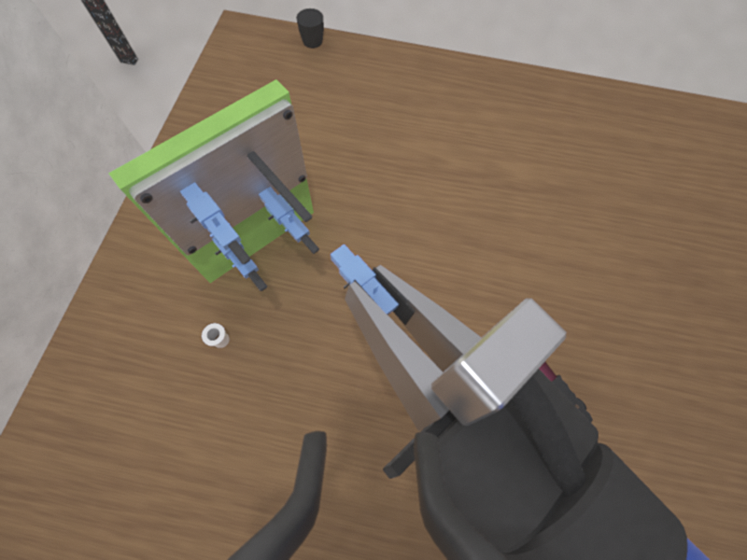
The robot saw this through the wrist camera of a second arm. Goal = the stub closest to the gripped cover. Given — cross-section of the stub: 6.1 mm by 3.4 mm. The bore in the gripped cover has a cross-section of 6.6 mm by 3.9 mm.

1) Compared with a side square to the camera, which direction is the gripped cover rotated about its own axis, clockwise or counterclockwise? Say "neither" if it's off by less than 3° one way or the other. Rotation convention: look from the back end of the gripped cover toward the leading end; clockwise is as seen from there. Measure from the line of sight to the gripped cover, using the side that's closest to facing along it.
Clockwise

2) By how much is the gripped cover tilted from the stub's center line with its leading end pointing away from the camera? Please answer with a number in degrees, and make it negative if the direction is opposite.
0

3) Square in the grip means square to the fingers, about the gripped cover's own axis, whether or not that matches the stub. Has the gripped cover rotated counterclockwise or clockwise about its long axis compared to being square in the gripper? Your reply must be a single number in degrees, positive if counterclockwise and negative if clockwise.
14

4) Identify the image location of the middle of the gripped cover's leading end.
x=337, y=251

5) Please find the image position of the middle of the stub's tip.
x=309, y=219

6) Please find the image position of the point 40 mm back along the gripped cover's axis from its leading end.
x=381, y=300

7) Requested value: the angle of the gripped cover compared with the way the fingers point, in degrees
0°

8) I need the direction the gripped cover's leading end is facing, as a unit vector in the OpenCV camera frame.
[-0.64, -0.72, 0.26]

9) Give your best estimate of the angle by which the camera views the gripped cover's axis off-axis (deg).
68°

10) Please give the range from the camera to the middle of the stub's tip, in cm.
25.3 cm

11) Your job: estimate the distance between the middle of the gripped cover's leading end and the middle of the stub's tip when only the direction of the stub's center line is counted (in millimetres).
28.2 mm

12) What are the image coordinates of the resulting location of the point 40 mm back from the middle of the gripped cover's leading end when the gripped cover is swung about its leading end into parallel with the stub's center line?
x=381, y=300

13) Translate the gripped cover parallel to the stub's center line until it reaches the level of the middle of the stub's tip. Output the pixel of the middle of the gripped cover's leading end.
x=309, y=219
